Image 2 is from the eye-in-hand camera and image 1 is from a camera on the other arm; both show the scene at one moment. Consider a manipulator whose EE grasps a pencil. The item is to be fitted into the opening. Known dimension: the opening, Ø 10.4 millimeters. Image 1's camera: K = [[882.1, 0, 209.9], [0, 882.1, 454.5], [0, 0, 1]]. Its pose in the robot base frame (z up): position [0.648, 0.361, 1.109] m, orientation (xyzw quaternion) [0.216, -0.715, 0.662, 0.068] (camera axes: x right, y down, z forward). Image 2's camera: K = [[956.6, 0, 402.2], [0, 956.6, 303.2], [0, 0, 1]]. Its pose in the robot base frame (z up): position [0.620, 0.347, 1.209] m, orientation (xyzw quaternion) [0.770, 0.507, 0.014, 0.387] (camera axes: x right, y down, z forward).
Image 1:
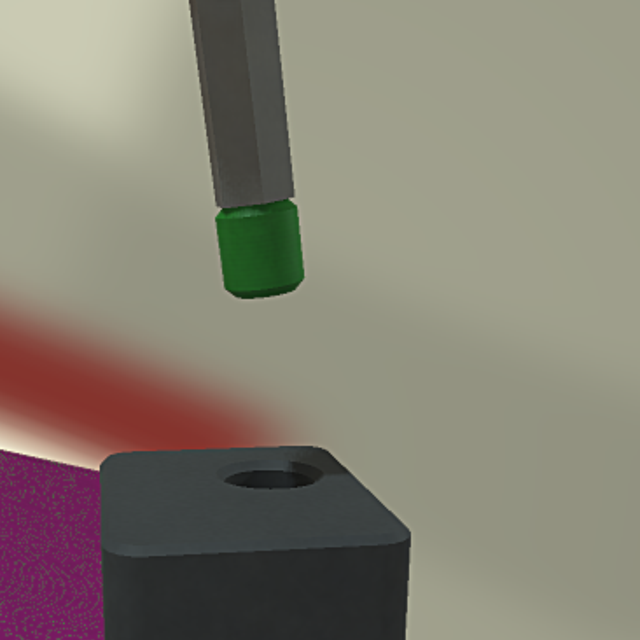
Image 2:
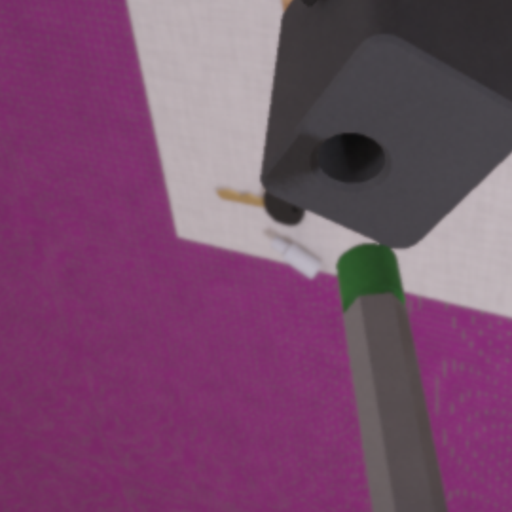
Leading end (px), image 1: [265, 292]
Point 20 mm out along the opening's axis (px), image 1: [271, 296]
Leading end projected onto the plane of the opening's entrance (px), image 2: [369, 153]
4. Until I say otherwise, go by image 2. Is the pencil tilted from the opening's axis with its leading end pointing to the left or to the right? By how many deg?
Left, 9.2 degrees
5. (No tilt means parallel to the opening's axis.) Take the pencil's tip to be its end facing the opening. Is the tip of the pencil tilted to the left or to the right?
The tip is tilted to the left.
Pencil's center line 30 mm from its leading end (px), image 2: [400, 451]
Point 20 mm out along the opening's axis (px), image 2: [345, 263]
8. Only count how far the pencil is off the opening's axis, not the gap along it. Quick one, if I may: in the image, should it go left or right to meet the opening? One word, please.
left
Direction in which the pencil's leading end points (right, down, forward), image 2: [-0.16, -0.79, 0.60]
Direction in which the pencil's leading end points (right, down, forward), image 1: [0.14, 0.93, 0.33]
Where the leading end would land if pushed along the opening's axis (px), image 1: [263, 481]
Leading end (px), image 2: [365, 258]
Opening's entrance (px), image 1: [269, 473]
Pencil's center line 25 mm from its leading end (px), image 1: [234, 32]
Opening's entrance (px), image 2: [350, 163]
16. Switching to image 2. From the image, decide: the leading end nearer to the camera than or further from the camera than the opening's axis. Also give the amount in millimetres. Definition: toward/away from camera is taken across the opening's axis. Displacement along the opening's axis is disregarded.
Nearer, 2.1 mm
